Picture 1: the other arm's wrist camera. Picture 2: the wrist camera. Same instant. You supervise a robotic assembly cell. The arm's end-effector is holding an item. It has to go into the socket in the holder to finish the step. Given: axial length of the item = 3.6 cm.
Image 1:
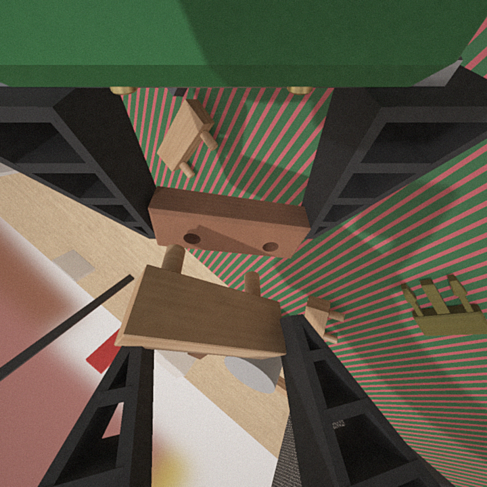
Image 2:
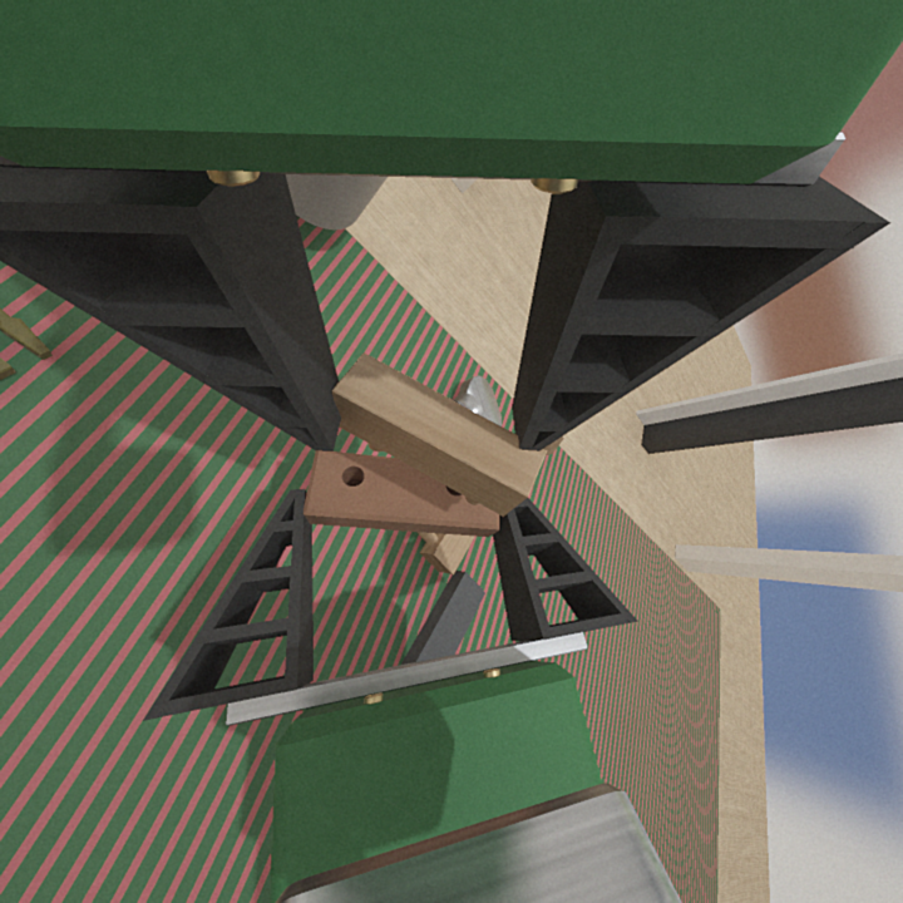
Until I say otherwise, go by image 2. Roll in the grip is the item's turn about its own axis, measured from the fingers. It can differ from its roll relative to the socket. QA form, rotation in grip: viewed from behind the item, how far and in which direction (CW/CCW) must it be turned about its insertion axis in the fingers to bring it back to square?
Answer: 26° CCW
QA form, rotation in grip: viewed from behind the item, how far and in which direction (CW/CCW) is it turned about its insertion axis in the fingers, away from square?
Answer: 26° CW
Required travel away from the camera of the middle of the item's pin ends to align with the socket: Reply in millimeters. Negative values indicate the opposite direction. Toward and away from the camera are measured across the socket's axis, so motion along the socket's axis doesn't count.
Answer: -2.4
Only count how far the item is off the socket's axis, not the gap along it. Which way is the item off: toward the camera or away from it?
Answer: Away from the camera, 2.4 mm.
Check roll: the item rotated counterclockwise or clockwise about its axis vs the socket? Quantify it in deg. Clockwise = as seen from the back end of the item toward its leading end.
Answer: 25 degrees clockwise
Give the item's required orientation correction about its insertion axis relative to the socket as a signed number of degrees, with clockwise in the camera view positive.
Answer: -25°
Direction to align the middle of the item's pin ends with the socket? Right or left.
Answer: Left
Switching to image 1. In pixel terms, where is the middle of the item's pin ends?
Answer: (217,262)
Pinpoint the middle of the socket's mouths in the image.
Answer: (232,243)
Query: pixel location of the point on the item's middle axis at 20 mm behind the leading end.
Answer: (214,305)
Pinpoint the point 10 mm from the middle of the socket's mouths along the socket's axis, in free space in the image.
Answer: (232,260)
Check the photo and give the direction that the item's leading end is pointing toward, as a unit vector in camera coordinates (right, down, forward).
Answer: [-0.01, -0.79, 0.61]
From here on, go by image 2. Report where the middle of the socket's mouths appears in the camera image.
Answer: (405,481)
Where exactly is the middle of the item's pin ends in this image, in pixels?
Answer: (426,469)
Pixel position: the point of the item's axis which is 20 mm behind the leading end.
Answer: (434,445)
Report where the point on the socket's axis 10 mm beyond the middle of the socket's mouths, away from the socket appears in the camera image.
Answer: (407,472)
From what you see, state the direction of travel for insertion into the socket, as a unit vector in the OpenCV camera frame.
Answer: [-0.18, 0.40, 0.90]
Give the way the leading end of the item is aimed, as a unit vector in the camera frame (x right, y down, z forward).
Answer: [-0.18, 0.40, 0.90]
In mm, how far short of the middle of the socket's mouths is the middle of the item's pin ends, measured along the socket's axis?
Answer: 11.3 mm
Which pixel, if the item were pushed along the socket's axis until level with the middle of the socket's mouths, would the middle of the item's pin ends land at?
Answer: (422,479)
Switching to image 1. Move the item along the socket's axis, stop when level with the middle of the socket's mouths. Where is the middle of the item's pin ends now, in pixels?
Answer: (219,243)
